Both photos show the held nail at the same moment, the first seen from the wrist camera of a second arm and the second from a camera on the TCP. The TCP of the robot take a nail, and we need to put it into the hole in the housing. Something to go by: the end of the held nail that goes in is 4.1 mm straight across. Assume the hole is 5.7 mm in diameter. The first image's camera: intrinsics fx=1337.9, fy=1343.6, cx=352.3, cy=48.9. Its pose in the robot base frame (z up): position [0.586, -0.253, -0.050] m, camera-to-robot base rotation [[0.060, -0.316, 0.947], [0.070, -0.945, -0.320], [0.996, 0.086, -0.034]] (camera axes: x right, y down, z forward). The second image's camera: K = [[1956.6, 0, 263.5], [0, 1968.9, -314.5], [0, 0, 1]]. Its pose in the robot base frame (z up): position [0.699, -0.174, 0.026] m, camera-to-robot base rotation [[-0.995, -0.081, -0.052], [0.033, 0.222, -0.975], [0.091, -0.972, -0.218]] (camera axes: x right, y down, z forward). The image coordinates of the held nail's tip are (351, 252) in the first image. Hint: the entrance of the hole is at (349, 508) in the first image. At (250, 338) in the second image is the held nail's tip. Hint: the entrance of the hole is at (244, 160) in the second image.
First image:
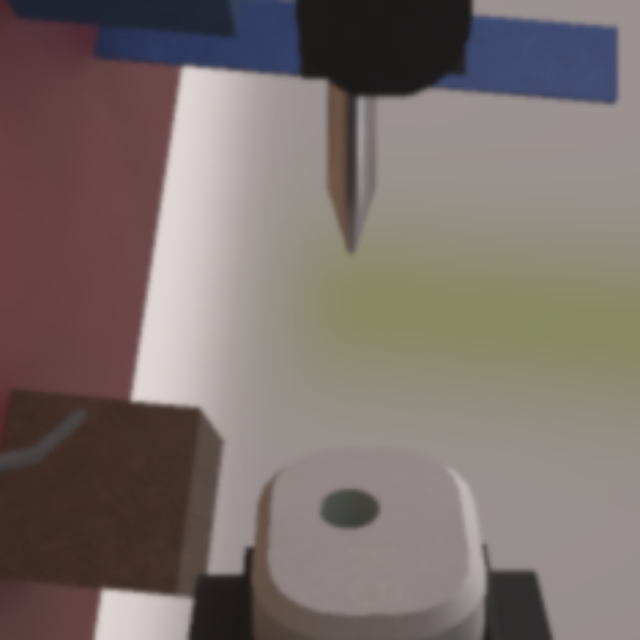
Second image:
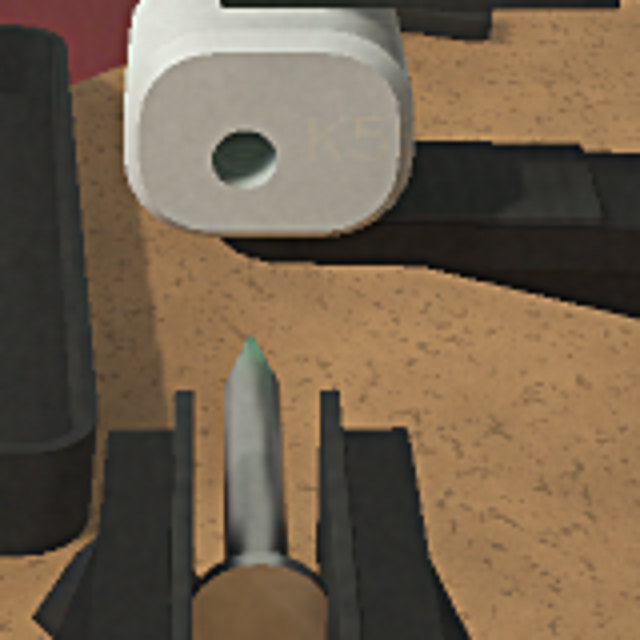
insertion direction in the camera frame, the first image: [0.00, 0.95, 0.32]
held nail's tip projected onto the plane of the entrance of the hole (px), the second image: (244, 158)
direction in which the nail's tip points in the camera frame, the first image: [0.00, 0.95, 0.32]
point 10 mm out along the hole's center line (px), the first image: (349, 413)
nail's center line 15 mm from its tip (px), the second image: (254, 474)
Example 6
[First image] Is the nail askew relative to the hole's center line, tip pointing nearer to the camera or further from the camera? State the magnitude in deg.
0 deg
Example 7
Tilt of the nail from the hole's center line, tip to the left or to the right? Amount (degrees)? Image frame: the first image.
0 deg
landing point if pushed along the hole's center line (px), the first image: (350, 508)
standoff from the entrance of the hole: 26 mm
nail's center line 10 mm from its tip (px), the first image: (351, 143)
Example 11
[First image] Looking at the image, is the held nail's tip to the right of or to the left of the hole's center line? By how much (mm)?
0 mm
